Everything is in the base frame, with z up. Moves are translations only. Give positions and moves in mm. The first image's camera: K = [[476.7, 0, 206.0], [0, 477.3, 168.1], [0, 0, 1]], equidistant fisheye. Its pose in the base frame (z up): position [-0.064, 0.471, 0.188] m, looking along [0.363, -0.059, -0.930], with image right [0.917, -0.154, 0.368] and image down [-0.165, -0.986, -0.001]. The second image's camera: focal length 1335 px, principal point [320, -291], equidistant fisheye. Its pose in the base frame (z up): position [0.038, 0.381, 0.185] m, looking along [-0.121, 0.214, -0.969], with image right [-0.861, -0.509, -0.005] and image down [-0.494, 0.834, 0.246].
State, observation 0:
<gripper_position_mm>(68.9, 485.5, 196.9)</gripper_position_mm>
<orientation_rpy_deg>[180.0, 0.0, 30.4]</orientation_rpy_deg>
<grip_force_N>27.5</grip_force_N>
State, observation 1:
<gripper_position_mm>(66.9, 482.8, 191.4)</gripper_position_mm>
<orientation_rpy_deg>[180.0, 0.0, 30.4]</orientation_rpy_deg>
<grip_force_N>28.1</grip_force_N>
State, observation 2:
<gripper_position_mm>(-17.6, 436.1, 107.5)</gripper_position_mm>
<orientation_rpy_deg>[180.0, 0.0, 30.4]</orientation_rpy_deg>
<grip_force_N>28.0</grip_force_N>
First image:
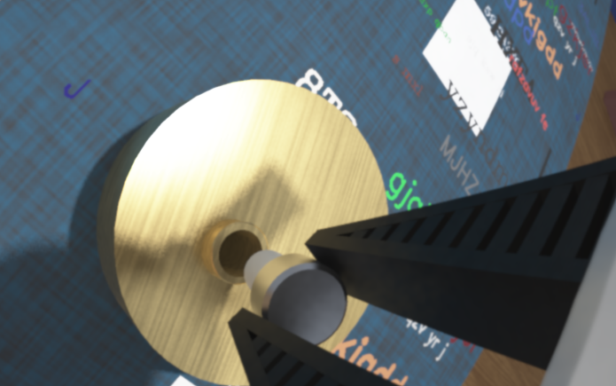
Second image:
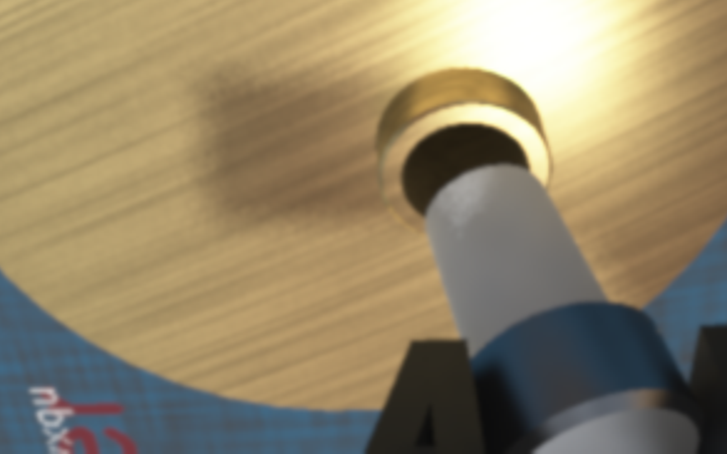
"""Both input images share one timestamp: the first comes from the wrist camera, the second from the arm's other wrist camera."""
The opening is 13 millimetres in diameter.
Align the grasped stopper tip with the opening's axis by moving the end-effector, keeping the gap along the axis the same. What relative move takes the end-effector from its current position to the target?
(-1.2, 3.3, 0.0)

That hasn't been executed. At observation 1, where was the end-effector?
(66.9, 482.8, 191.4)

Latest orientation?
[180.0, 0.0, 30.4]
